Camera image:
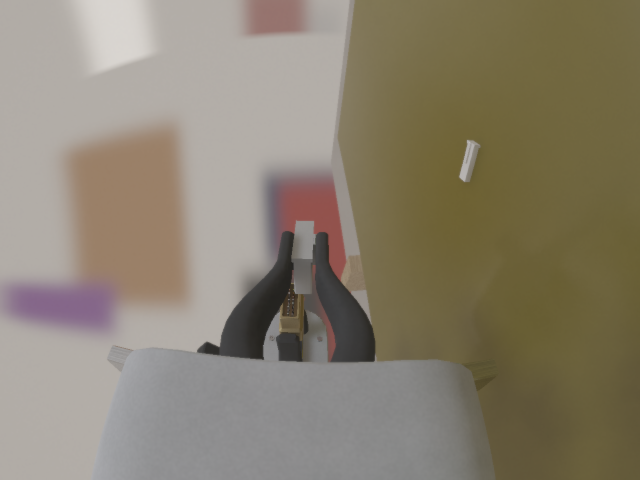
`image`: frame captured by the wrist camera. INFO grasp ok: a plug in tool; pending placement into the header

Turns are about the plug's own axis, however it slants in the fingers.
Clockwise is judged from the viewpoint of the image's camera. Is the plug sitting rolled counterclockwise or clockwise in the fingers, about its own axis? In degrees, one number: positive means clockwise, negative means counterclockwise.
0
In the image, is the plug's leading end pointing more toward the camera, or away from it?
Away
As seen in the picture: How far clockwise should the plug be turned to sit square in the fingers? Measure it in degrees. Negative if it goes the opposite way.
0
